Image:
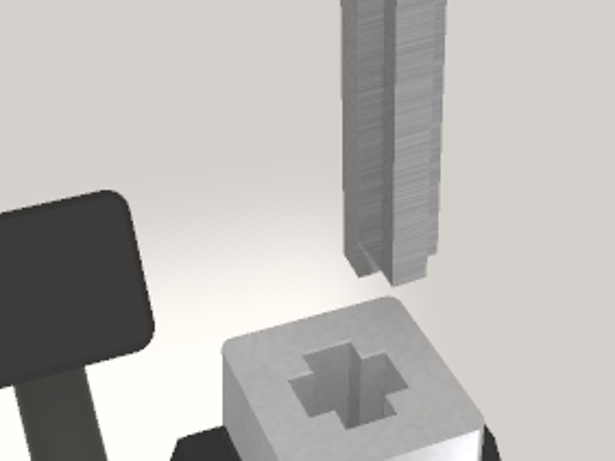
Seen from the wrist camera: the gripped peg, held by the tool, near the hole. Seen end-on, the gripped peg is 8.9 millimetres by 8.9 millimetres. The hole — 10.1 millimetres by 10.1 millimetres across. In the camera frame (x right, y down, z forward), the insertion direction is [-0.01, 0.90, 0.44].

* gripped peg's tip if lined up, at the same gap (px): [349, 358]
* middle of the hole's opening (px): [348, 382]

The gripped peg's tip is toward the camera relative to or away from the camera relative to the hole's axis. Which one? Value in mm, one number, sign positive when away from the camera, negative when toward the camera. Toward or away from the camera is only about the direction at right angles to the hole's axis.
15.6
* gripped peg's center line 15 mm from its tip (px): [391, 138]

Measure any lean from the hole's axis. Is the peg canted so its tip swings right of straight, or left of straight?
Right

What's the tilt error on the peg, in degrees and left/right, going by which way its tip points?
2° right
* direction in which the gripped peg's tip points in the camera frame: [0.03, 0.86, 0.51]

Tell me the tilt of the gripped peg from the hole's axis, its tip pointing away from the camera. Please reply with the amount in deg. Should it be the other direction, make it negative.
5
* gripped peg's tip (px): [390, 253]
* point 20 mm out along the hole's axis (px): [356, 207]
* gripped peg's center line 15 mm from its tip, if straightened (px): [397, 131]
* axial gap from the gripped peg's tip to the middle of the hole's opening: 2.9 mm
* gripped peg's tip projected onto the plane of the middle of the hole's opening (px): [389, 276]
